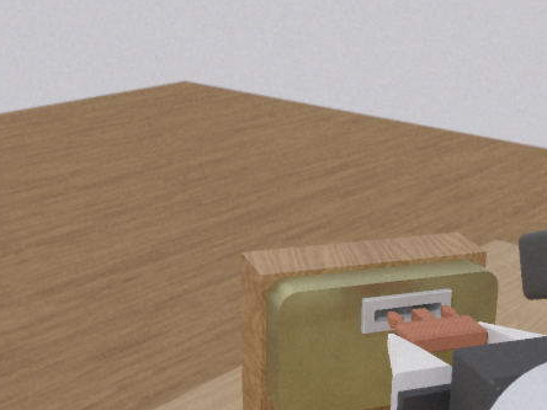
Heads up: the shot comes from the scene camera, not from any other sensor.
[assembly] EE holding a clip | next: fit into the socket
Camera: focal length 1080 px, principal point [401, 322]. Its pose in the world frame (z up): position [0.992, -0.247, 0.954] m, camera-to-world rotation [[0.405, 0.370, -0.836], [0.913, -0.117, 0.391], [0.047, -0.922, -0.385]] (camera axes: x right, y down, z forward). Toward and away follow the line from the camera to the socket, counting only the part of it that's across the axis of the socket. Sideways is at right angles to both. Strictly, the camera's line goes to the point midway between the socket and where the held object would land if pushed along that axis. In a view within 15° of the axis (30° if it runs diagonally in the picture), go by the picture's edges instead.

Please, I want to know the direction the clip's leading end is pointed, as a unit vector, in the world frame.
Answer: [-1.00, 0.02, -0.01]
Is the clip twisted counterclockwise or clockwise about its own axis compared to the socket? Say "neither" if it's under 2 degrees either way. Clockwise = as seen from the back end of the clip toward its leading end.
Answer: neither
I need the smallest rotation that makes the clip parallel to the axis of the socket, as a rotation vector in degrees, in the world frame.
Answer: [0, 0, 1]
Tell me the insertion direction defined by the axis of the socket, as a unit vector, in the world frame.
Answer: [-1.00, 0.00, 0.00]
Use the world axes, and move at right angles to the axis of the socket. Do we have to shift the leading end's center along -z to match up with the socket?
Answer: yes
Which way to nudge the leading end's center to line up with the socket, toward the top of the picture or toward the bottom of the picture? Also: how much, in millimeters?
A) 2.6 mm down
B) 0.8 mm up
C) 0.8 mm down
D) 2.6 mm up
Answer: A
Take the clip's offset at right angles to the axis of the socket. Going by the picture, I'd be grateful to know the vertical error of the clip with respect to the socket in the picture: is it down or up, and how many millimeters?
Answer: Up, 2.6 mm
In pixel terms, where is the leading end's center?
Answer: [417, 313]
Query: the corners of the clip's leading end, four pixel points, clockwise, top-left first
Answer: [387, 311], [447, 304], [446, 315], [387, 322]
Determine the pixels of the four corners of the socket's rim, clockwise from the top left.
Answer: [374, 310], [441, 302], [441, 314], [374, 322]
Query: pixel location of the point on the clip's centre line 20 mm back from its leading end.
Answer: [433, 328]
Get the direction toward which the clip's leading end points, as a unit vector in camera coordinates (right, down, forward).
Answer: [-0.39, -0.37, 0.84]
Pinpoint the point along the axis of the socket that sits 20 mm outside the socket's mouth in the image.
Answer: [424, 326]
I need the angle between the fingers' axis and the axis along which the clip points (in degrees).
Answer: 1.0
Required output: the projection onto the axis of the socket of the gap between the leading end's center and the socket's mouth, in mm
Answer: 9.1
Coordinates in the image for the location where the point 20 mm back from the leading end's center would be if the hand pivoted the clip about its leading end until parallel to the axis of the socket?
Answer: [434, 328]
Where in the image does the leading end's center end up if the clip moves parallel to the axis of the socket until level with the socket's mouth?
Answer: [410, 307]
